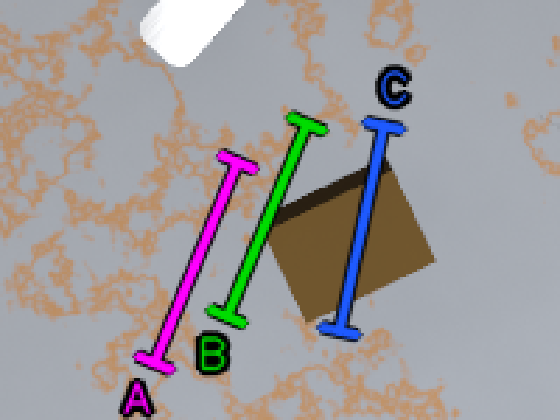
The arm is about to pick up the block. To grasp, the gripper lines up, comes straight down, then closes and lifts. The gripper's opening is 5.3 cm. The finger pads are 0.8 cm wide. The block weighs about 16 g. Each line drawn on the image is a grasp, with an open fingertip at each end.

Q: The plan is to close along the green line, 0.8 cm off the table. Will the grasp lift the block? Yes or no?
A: No
